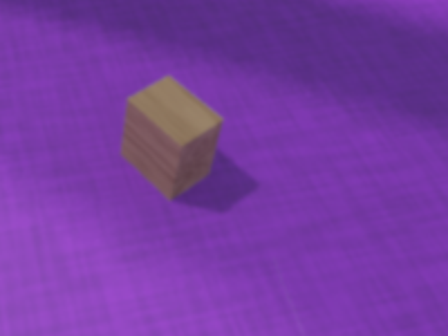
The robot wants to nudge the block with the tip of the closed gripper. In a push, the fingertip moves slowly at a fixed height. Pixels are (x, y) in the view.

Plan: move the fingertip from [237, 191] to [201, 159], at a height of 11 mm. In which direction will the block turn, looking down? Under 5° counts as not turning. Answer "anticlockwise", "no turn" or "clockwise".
anticlockwise
